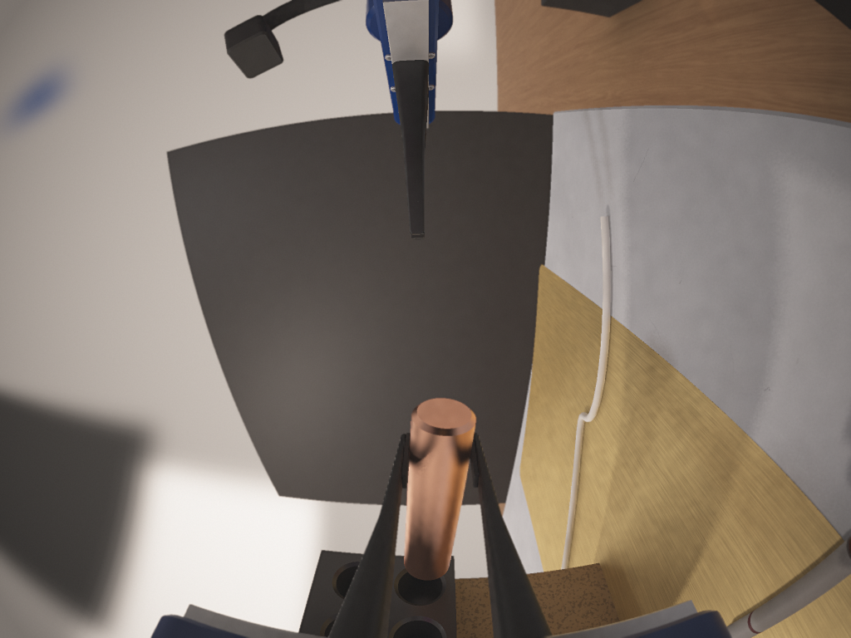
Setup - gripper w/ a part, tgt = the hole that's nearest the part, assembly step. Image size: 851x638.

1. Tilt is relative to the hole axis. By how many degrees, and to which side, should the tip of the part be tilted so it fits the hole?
5° to the right
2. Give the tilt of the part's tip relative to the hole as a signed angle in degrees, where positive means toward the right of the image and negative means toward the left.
-5°
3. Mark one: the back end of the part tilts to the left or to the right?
right
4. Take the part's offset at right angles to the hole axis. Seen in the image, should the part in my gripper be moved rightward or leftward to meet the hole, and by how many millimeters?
Leftward, 4.3 mm
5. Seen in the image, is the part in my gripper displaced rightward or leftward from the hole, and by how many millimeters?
Rightward, 4.3 mm
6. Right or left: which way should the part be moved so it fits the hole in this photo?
left
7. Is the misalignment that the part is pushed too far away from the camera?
Yes
